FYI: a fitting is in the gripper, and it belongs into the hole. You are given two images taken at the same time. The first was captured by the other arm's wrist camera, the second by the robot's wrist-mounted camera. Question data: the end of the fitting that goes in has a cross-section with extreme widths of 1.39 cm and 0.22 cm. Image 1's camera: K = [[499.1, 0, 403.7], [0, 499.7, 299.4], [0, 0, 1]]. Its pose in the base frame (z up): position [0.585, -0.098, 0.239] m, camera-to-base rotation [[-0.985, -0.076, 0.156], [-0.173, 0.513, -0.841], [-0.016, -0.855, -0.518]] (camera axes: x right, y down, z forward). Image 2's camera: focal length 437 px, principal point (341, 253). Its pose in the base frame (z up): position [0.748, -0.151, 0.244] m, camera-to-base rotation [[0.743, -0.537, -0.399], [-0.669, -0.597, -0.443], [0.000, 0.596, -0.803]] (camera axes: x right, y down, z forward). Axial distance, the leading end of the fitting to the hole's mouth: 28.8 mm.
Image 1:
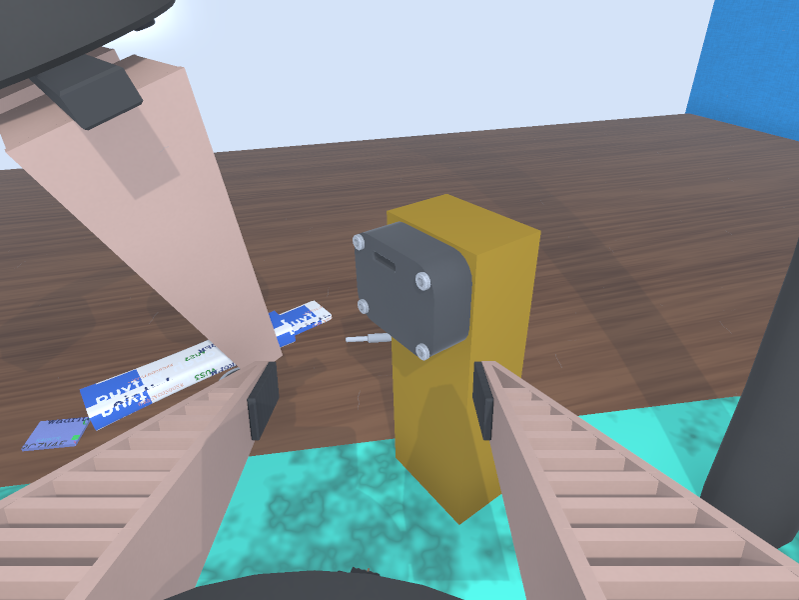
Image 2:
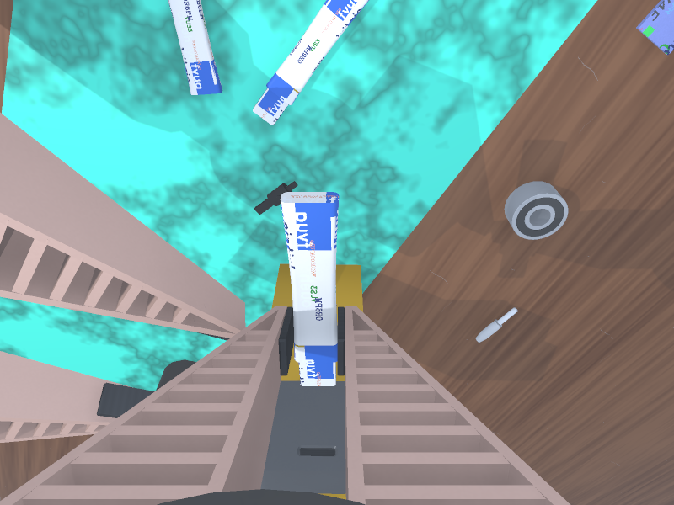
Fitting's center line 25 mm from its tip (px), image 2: (316, 338)
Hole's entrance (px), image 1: (383, 261)
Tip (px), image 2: (318, 384)
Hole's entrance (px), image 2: (317, 451)
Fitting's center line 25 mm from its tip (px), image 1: (262, 335)
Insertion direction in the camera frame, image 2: [-0.02, 0.80, 0.60]
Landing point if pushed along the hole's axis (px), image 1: (384, 286)

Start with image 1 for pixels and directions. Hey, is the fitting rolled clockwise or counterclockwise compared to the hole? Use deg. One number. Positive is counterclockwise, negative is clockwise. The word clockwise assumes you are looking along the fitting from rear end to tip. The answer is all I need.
0.0
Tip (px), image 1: (322, 309)

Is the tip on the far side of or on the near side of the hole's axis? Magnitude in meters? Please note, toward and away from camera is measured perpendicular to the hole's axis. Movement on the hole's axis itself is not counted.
0.006 m to the far side
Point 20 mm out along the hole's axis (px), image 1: (340, 276)
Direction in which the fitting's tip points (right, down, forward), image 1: [0.79, -0.36, 0.50]
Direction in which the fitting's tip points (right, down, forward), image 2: [0.00, 0.82, 0.57]

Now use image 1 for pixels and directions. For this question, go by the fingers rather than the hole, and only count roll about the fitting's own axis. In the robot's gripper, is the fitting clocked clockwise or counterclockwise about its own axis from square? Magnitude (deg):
0.0°
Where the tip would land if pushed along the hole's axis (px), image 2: (319, 425)

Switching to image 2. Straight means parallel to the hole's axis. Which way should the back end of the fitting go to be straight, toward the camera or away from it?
Toward the camera, by 2.1°.

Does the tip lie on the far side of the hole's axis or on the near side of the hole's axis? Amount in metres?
0.011 m to the far side
